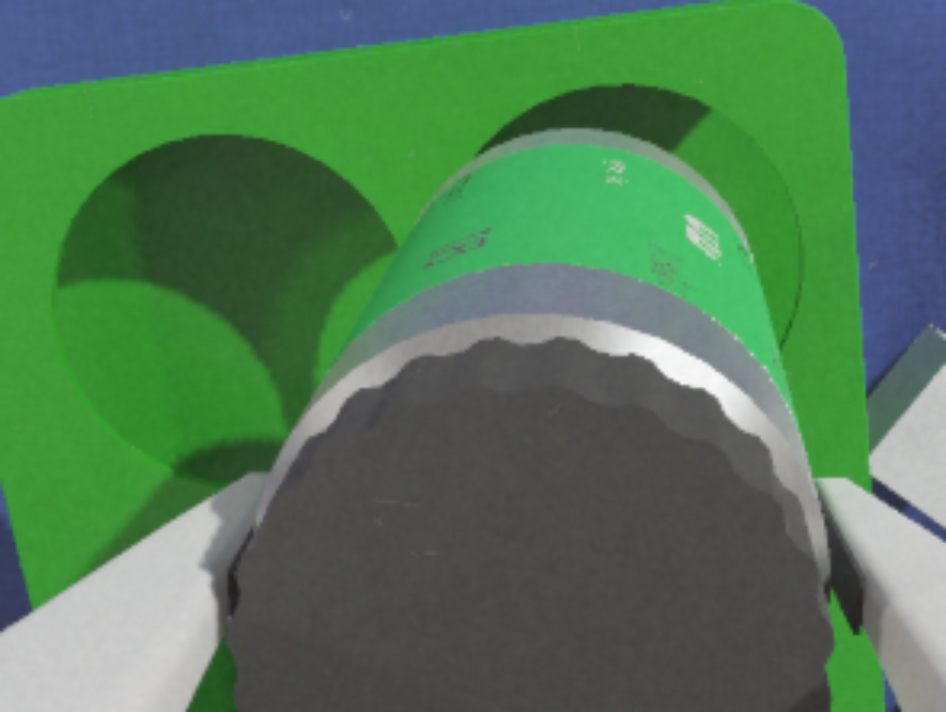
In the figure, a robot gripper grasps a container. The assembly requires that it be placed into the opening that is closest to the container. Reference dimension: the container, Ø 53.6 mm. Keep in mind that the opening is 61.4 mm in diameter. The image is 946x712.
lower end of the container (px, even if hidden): (577, 306)
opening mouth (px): (619, 271)
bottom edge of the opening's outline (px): (617, 446)
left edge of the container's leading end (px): (412, 303)
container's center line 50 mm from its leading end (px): (560, 432)
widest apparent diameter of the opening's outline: 368 px
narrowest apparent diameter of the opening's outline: 359 px
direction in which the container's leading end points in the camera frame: [0.06, -0.37, 0.93]
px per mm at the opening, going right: 6.0
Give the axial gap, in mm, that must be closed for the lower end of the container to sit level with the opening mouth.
Hard to tell when looking along the axis: about 22 to 48 mm. A side view would settle it.
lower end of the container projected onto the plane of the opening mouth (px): (574, 270)
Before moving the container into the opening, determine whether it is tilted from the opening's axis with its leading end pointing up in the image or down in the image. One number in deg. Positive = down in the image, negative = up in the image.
-5
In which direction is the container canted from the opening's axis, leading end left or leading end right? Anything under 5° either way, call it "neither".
neither
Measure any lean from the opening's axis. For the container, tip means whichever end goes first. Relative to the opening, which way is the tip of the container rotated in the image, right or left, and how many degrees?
Right, 3 degrees
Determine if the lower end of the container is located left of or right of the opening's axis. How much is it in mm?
left, 7.5 mm
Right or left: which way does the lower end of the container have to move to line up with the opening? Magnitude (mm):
right, 7.5 mm
